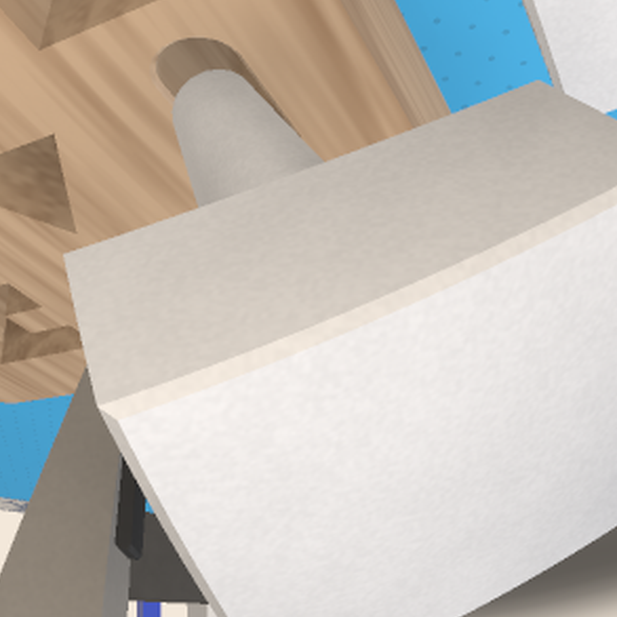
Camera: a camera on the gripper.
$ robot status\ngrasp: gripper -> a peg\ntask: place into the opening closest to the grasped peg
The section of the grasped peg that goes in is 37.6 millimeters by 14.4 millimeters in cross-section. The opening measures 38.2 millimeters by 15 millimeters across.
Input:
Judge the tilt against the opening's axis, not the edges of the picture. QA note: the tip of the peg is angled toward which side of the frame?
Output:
Left
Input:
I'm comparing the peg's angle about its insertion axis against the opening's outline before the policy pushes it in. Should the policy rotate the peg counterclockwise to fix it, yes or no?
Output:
Yes.
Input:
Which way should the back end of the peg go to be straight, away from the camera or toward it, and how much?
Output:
Away from the camera, 28 degrees.
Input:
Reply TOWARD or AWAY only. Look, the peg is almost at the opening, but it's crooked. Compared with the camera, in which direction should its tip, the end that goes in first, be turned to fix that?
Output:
TOWARD
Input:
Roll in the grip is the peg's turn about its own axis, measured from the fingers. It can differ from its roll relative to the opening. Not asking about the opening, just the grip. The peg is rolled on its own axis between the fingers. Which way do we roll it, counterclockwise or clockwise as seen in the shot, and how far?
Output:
Clockwise, 9°
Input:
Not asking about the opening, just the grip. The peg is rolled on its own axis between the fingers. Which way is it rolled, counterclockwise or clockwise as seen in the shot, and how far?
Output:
Counterclockwise, 9°
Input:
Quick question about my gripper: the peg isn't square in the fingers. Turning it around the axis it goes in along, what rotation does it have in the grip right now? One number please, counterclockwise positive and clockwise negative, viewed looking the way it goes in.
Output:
9°
